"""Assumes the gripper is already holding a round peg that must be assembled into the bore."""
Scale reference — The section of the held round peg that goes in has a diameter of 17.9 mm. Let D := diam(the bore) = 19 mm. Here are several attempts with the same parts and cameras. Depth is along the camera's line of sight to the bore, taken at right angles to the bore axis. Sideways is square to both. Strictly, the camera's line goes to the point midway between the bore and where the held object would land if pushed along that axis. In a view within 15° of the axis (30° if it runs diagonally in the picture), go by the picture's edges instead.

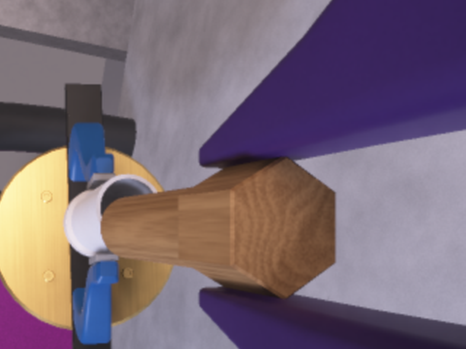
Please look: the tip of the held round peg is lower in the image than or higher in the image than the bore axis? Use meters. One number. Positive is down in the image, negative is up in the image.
0.0048
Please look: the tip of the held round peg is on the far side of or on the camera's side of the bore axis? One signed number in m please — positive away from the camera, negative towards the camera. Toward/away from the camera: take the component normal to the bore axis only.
-0.0044
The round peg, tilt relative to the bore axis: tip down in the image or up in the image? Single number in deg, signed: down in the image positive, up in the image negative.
-7
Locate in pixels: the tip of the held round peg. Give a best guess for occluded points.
(126, 227)
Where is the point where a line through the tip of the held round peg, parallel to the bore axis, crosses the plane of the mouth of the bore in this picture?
(123, 228)

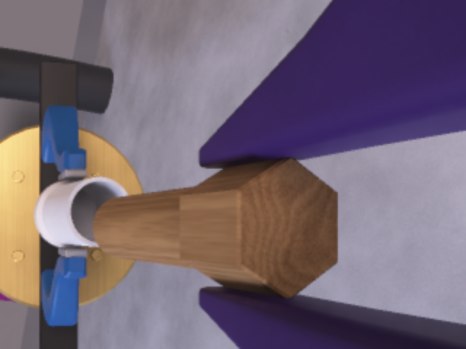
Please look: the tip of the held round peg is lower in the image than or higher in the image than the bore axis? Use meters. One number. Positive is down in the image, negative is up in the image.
0.0049
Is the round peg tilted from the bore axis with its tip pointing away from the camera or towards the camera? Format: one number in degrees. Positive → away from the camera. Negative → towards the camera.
0
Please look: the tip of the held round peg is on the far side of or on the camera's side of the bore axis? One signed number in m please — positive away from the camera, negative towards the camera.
0.0022
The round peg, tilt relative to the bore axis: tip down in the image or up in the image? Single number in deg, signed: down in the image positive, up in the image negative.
0
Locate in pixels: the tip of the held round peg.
(119, 227)
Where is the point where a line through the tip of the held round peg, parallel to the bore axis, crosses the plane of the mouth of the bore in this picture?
(107, 227)

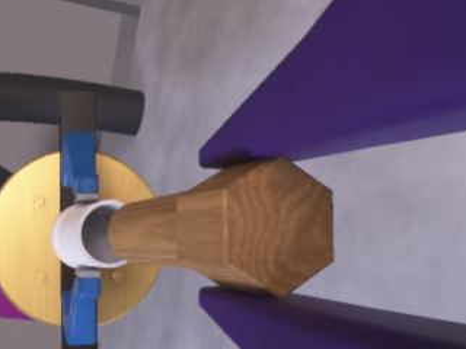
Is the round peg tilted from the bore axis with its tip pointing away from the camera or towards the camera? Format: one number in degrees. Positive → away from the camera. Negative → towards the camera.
1
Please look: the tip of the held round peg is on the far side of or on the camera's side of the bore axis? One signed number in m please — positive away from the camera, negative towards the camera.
0.0035
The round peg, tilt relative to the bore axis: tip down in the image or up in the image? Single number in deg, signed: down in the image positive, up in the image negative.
-1
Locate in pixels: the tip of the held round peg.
(134, 232)
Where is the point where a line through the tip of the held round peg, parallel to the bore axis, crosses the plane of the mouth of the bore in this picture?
(120, 233)

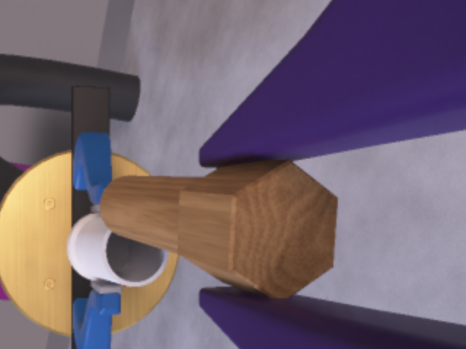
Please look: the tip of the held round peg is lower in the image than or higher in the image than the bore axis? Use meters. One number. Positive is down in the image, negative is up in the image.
-0.0133
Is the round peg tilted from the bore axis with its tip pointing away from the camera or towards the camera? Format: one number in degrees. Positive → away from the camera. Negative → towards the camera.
0
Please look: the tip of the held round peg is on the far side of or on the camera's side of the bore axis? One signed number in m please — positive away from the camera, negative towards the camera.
-0.0035
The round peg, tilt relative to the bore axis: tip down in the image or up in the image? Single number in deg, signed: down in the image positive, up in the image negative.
-6
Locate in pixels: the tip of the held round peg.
(126, 205)
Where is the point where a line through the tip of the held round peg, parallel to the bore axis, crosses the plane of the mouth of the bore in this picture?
(125, 205)

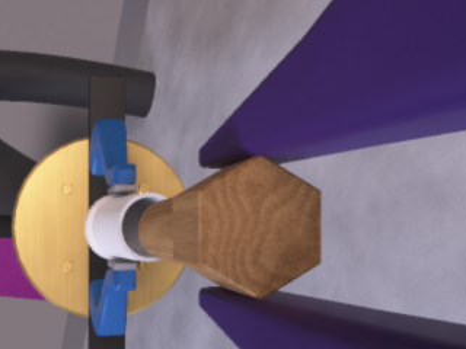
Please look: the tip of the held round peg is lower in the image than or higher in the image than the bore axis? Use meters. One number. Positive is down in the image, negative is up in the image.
0.0008
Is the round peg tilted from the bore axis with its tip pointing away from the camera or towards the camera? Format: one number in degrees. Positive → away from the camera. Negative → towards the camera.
11
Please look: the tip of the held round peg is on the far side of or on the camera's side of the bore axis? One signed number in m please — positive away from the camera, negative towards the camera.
0.0022
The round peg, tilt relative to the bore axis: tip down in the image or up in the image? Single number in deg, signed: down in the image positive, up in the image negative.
1
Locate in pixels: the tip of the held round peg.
(166, 229)
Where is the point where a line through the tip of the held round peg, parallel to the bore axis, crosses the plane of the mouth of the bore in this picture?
(156, 229)

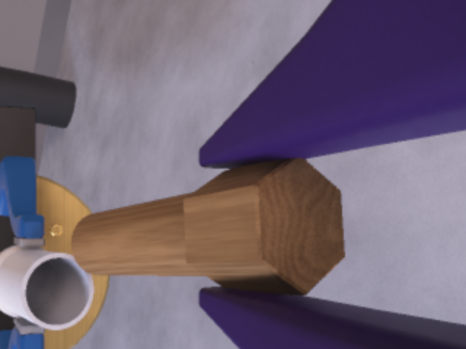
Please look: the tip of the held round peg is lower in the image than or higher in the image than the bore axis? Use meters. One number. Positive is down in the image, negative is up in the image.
-0.0150
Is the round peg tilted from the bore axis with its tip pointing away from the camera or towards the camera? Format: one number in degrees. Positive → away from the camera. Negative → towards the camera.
-3
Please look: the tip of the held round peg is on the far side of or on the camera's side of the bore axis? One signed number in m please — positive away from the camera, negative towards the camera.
0.0081
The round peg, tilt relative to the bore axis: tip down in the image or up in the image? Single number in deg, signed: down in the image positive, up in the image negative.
5
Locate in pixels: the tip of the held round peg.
(96, 244)
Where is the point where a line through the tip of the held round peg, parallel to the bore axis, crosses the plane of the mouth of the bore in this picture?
(94, 244)

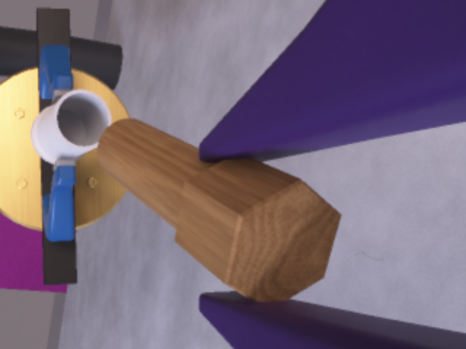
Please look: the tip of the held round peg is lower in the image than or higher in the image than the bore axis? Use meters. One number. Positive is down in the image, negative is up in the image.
0.0139
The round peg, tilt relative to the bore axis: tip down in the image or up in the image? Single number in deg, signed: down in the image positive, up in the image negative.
-19
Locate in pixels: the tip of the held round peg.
(124, 148)
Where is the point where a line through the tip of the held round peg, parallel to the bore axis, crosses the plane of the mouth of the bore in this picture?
(85, 163)

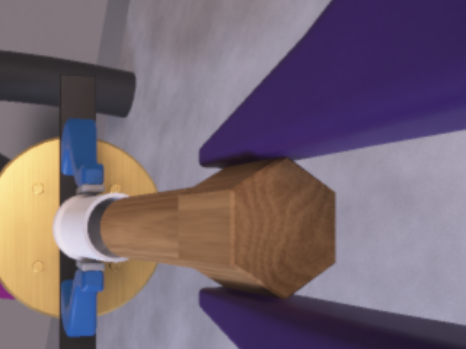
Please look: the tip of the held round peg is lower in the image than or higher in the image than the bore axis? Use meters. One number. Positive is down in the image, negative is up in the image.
0.0000
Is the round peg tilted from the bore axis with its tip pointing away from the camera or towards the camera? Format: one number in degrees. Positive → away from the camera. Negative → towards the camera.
0
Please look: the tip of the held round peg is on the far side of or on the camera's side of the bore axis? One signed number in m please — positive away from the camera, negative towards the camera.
0.0000
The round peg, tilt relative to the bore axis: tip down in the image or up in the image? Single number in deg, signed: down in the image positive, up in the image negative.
0
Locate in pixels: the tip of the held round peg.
(126, 227)
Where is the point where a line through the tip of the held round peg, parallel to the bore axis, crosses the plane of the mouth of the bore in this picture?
(116, 227)
